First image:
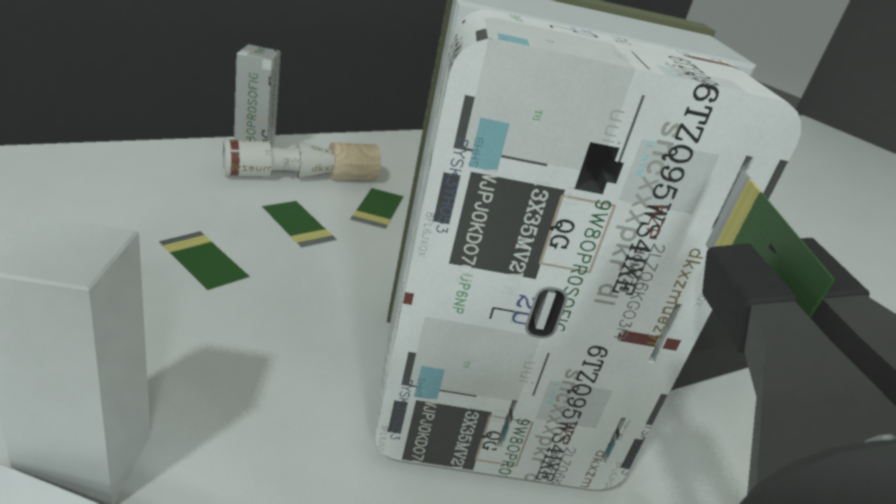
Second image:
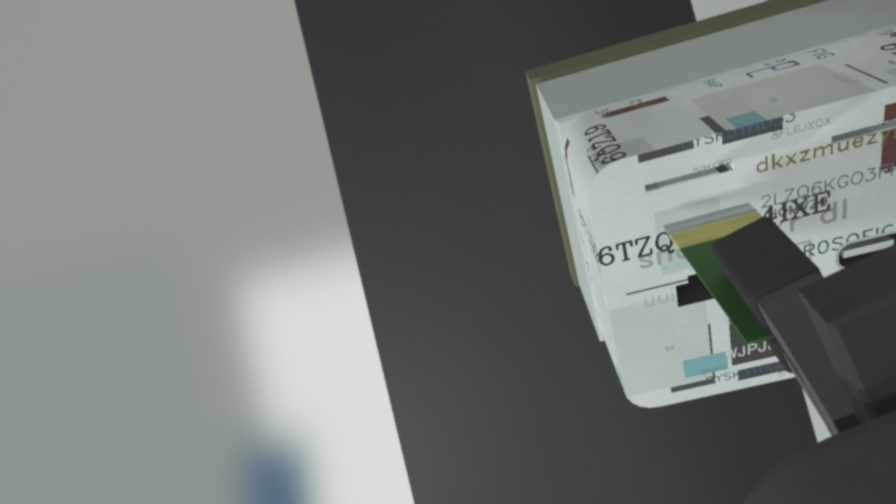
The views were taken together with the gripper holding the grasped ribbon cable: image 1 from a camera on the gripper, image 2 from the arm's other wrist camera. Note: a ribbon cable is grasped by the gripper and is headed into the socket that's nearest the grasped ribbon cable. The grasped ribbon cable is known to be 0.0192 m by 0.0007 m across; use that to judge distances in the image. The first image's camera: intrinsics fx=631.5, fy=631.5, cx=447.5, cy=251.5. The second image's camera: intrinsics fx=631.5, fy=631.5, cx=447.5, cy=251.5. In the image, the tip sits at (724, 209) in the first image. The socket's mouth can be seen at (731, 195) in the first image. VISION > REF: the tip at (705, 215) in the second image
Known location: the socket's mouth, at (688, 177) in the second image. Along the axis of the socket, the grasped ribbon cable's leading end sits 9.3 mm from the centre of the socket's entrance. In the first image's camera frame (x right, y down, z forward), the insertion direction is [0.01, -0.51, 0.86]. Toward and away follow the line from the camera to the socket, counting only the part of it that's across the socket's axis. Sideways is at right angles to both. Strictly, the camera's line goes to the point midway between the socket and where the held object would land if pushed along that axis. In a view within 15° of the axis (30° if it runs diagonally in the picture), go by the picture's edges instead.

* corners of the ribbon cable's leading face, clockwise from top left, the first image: (741, 171), (744, 171), (708, 244), (705, 244)
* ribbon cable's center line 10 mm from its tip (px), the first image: (740, 231)
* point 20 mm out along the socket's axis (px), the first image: (766, 237)
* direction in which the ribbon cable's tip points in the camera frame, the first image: [0.04, -0.53, 0.85]
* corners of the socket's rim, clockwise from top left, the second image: (645, 185), (732, 163), (732, 169), (646, 191)
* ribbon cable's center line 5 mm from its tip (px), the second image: (714, 226)
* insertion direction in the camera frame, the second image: [-0.02, -0.51, 0.86]
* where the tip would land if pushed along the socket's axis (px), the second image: (690, 197)
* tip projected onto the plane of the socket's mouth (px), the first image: (710, 191)

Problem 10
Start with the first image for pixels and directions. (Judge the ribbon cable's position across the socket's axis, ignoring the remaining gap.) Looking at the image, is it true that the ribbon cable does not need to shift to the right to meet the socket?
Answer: No

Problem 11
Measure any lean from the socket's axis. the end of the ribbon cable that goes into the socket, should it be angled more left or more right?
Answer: left

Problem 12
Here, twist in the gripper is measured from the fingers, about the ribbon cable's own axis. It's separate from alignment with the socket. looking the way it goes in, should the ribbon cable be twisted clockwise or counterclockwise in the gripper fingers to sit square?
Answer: counterclockwise

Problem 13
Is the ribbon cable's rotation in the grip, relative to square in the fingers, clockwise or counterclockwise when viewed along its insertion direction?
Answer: Clockwise

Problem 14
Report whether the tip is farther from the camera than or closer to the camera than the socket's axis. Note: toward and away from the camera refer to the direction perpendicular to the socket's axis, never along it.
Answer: closer

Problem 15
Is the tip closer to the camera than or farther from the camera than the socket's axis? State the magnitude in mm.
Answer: closer, 4.4 mm
